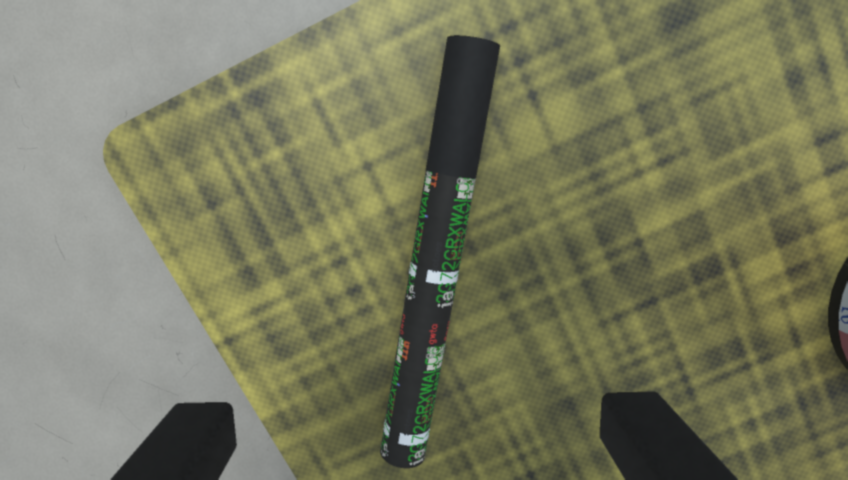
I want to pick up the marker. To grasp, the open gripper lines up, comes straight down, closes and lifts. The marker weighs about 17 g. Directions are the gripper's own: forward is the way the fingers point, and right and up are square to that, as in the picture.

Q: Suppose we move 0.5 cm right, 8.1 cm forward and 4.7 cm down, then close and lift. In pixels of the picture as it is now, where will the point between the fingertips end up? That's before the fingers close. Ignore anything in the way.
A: (433, 413)

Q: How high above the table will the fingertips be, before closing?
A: 0.6 cm

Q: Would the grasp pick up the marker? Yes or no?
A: Yes

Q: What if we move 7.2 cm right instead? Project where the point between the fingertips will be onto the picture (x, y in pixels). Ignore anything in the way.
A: (809, 411)

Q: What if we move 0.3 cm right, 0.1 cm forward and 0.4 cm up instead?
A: (435, 398)

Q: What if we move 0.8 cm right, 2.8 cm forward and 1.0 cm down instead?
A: (452, 395)
